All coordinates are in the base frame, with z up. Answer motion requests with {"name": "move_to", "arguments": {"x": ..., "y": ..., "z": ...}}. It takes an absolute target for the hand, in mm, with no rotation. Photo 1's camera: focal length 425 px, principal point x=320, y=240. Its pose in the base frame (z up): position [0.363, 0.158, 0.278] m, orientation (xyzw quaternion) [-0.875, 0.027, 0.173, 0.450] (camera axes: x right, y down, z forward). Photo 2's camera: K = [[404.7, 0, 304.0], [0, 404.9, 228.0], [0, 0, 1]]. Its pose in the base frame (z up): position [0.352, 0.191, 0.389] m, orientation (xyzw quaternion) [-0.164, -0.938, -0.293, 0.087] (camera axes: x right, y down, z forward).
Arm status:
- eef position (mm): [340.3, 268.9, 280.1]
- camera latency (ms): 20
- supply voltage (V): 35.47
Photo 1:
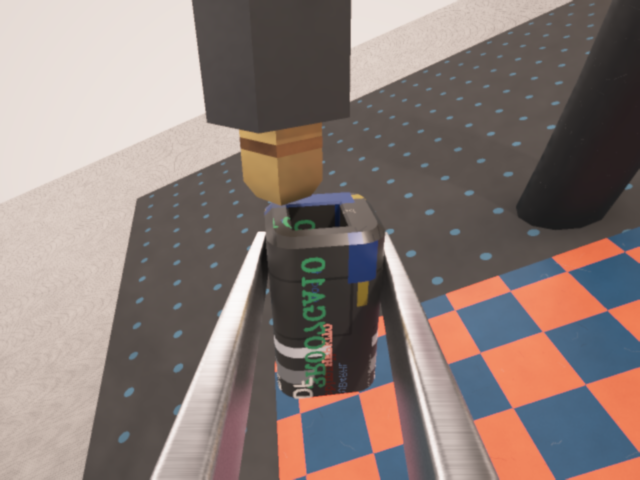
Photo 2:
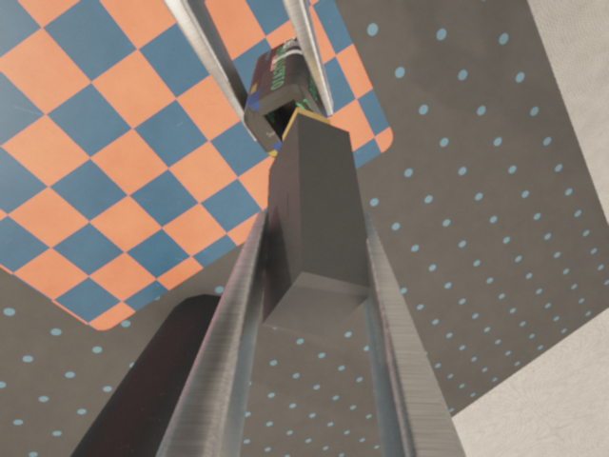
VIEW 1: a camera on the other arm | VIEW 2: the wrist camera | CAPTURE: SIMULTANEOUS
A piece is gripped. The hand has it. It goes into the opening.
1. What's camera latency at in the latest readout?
20 ms

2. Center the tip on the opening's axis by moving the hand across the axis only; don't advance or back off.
{"name": "move_to", "arguments": {"x": 348.5, "y": 270.5, "z": 277.2}}
